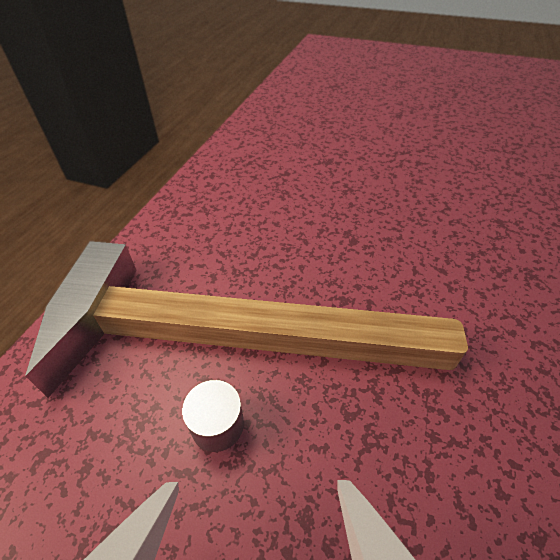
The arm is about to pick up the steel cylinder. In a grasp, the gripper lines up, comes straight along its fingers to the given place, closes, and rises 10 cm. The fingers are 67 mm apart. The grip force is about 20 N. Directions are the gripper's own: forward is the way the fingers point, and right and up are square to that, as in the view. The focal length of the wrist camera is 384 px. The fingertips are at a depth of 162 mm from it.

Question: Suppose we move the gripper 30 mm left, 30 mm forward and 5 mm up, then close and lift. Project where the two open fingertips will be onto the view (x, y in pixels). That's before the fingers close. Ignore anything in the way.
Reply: [133, 442] and [267, 440]

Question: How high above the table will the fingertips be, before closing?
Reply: 29 mm

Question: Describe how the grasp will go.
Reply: The fingers miss it, and close on air.

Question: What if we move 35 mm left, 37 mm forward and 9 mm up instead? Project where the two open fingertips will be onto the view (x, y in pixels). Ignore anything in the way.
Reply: [129, 427] and [258, 425]

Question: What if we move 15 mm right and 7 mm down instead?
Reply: [214, 501] and [372, 500]

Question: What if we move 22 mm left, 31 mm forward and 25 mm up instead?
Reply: [150, 401] and [284, 399]

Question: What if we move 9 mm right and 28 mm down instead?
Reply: [201, 548] and [358, 546]

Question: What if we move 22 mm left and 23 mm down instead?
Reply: [127, 540] and [285, 538]

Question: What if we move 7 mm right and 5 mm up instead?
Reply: [196, 474] and [354, 472]
